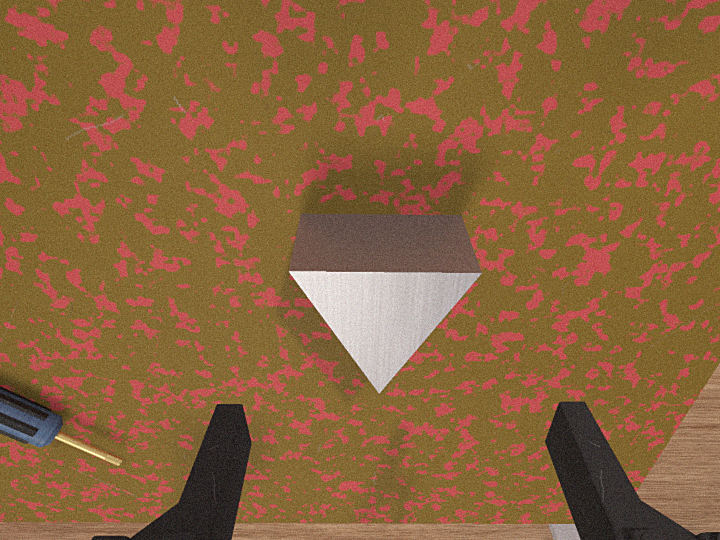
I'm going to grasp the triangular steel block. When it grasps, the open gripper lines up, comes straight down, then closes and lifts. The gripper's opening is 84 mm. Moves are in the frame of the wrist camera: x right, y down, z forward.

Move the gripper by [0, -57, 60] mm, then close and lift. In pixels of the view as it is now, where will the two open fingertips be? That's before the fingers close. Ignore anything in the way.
[282, 234] and [491, 232]

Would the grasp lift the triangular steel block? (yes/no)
yes

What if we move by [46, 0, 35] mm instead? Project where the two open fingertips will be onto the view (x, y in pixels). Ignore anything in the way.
[402, 392] and [642, 390]

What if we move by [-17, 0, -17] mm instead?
[159, 447] and [508, 445]

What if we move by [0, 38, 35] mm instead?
[271, 500] and [511, 499]

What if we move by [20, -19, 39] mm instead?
[329, 337] and [564, 335]

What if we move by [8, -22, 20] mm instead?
[286, 335] and [551, 333]

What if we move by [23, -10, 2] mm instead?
[330, 385] and [629, 383]

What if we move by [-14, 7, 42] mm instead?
[235, 405] and [465, 404]

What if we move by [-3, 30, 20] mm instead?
[253, 500] and [517, 498]
